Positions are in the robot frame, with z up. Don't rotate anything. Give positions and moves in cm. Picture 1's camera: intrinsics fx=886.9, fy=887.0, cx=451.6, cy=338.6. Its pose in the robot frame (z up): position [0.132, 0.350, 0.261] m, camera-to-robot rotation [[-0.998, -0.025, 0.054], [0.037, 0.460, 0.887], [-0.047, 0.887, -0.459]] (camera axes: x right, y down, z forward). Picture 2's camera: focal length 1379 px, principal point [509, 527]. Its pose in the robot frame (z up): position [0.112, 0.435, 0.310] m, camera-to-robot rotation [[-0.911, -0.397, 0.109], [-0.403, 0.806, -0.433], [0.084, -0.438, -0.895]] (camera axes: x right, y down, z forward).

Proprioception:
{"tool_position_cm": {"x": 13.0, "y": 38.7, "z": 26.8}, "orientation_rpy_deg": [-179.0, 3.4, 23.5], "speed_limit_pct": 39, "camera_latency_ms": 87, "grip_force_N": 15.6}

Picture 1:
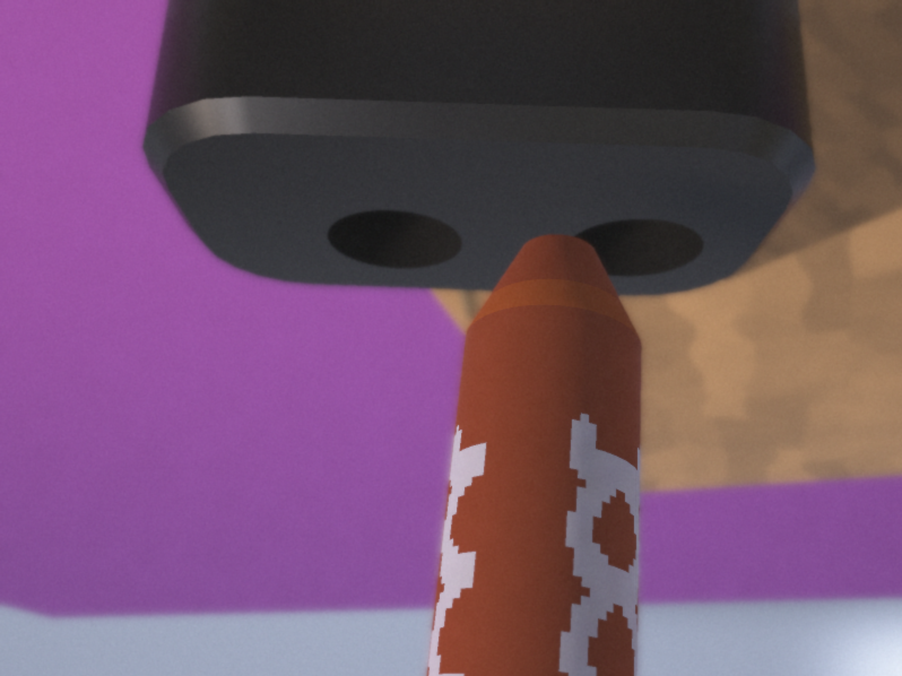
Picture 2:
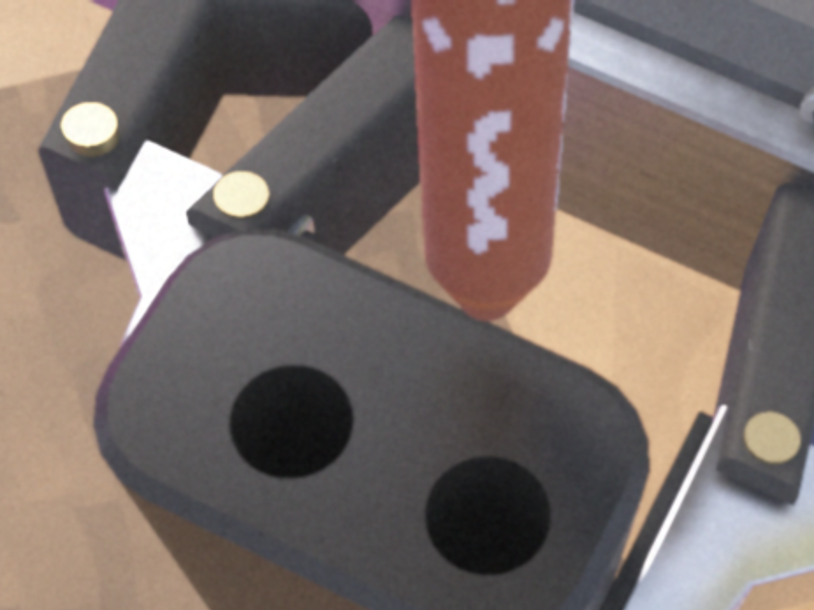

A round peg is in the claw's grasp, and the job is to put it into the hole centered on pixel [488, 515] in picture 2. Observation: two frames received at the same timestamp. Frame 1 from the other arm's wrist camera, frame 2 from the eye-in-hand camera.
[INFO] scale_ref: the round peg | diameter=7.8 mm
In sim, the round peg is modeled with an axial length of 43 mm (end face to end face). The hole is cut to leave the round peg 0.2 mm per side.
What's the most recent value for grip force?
15.6 N
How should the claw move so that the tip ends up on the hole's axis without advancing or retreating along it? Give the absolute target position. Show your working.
Now at {"x": 13.0, "y": 38.7, "z": 26.8}
Move by {"x": -0.5, "y": 1.1, "z": -0.2}
x: 13.0 - 0.5 = 12.5
y: 38.7 + 1.1 = 39.8
z: 26.8 - 0.2 = 26.6
Final answer: {"x": 12.5, "y": 39.8, "z": 26.6}
